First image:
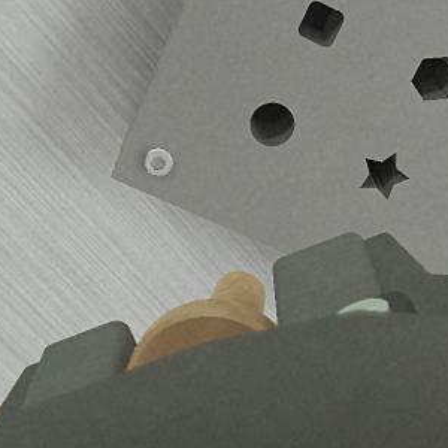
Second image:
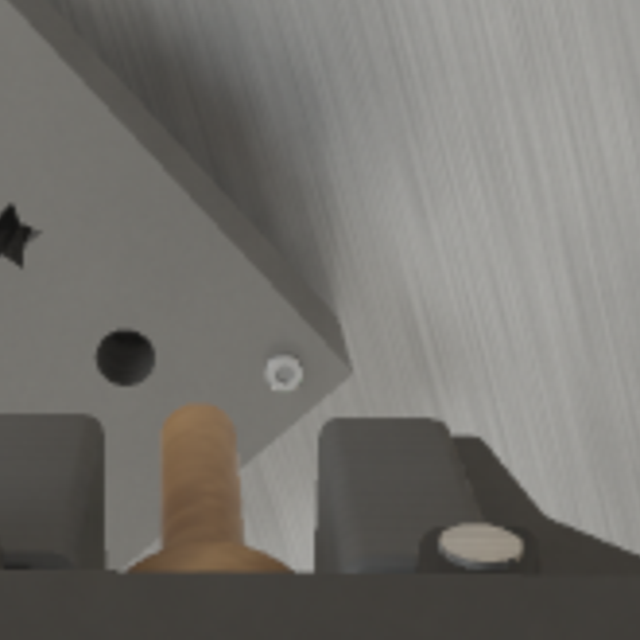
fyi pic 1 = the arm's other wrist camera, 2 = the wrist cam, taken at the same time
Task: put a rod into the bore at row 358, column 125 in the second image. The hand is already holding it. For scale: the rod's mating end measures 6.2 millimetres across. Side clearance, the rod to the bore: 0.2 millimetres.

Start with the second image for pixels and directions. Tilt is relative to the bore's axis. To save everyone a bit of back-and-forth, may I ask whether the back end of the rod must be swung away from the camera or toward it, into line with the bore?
Toward
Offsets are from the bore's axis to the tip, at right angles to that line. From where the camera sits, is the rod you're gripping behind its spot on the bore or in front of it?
In front
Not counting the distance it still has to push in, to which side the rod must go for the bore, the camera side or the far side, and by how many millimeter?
To the far side, 8.0 mm.
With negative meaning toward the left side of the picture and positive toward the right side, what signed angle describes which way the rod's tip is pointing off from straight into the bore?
-3°
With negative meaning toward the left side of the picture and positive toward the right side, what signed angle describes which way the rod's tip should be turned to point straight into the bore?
+3°
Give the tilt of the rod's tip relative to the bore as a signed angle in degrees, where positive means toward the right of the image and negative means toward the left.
-3°
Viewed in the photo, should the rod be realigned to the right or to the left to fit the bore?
Left
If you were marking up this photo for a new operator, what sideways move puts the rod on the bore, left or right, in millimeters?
Left, 7.7 mm
